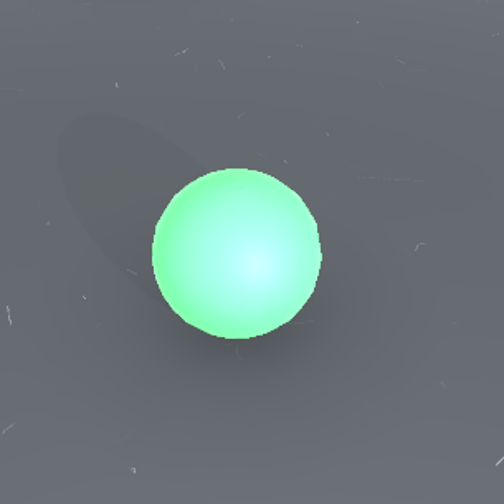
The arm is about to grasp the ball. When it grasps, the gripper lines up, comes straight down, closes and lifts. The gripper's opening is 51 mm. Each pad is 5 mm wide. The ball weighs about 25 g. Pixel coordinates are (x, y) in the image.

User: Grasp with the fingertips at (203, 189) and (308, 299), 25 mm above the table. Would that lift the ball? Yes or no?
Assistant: Yes
